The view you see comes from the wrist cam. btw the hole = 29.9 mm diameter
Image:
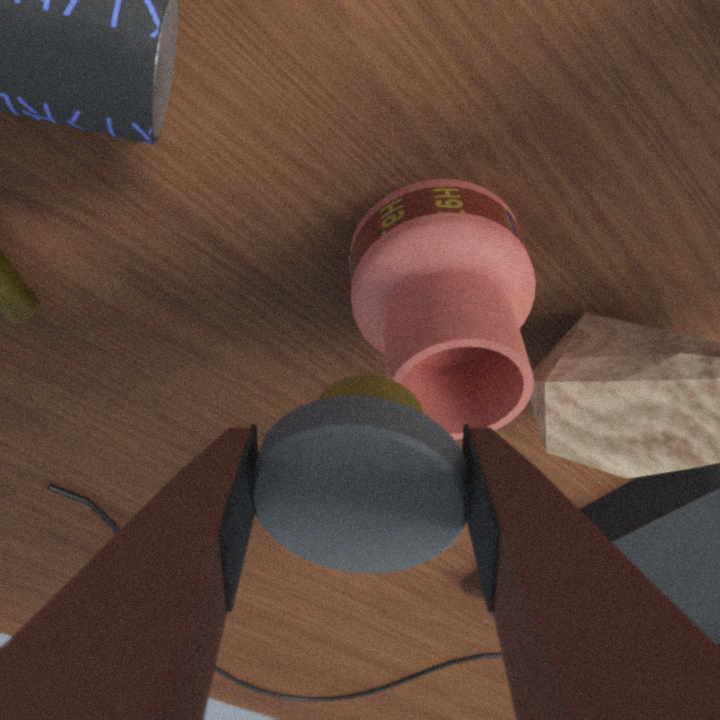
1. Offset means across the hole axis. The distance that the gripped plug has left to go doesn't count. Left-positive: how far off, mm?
21.3 mm
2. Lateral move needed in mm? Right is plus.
21.3 mm
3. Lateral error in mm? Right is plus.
-21.3 mm
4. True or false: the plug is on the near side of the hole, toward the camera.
True
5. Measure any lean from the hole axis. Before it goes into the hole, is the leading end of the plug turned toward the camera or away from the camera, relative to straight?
away
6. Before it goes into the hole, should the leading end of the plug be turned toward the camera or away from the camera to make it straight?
toward
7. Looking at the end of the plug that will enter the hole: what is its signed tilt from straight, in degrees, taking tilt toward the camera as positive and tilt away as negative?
-7°
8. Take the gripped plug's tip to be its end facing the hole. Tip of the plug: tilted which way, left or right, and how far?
6° to the right
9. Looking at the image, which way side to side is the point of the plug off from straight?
Right
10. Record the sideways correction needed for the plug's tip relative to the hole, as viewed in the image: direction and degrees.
Left, 6°
